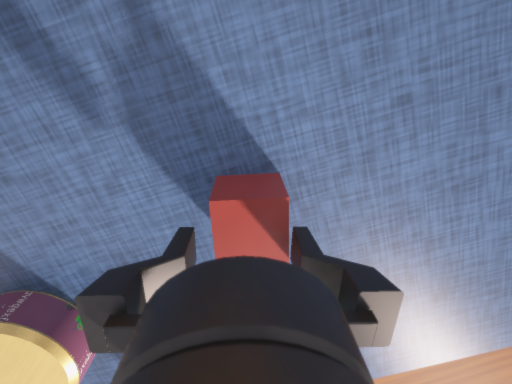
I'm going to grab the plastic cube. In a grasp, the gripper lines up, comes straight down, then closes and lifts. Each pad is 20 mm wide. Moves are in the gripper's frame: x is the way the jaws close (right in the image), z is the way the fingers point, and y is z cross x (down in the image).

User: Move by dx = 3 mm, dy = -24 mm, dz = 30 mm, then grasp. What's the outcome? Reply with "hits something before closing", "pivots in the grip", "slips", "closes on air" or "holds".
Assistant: holds

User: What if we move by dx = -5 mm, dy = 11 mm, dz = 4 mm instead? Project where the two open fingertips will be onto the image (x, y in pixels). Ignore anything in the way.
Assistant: (189, 257) and (280, 256)
